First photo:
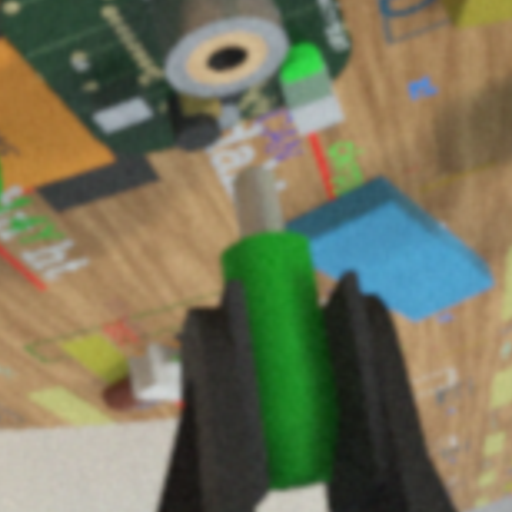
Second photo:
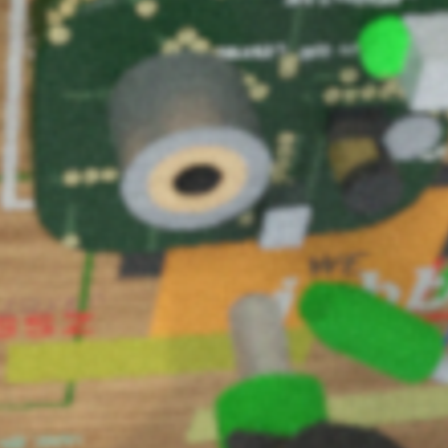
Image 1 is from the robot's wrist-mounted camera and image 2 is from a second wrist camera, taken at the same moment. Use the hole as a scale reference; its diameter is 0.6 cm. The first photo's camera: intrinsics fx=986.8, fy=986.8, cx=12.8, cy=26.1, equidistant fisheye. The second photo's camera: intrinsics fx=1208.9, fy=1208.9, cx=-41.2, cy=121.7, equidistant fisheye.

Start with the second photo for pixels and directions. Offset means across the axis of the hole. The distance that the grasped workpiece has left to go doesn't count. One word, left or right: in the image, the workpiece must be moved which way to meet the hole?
left

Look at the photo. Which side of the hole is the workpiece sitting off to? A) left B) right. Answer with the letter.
B

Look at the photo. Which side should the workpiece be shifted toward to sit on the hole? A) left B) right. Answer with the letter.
A

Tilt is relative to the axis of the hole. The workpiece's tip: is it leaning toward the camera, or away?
toward

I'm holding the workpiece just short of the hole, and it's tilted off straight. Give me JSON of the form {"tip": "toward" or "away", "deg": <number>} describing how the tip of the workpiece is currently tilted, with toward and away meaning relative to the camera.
{"tip": "toward", "deg": 4}

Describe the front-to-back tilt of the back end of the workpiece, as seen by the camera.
Leaning away from the camera

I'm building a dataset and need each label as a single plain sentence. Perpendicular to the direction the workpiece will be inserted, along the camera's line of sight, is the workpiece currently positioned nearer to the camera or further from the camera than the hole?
It is positioned further from the camera.

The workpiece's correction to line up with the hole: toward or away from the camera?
Toward

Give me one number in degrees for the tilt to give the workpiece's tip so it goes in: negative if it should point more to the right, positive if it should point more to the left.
+3°
